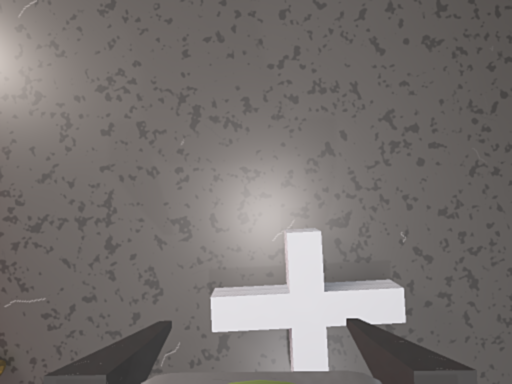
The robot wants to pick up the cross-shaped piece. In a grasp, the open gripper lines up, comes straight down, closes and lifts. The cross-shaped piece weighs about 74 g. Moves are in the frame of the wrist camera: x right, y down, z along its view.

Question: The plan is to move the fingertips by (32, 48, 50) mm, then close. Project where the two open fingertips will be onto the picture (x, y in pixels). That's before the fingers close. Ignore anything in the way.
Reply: (241, 366) and (374, 365)

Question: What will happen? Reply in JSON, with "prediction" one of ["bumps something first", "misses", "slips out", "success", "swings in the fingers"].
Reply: {"prediction": "success"}
